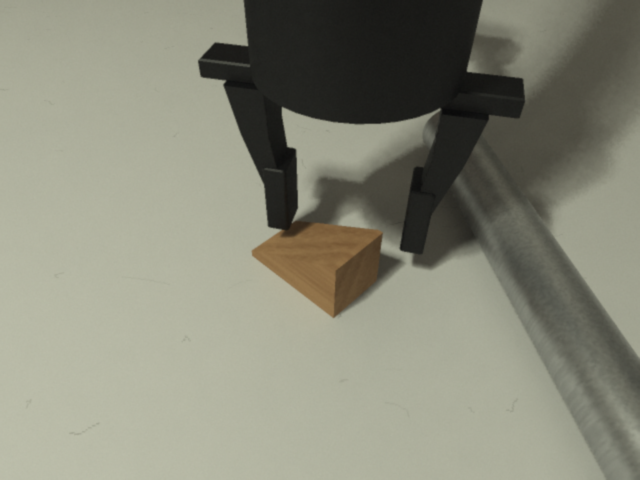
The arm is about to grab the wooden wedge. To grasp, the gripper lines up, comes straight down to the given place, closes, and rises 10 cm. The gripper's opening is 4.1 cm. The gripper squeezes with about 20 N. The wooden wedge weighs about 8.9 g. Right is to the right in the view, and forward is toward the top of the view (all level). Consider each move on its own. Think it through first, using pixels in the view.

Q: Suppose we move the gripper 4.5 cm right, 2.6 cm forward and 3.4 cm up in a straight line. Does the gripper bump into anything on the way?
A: Path of the gripper's tip: (346, 228) to (472, 111)
Height above the table: 1.4 cm to 4.8 cm
Nothing is in the way.
Answer: No

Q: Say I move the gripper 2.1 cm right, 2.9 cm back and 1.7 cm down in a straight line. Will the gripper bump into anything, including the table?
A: Path of the gripper's tip: (346, 228) to (407, 319)
Height above the table: 1.4 cm to -0.3 cm
After 0.6 cm, a finger hits the wooden wedge at (295, 243).
Answer: Yes
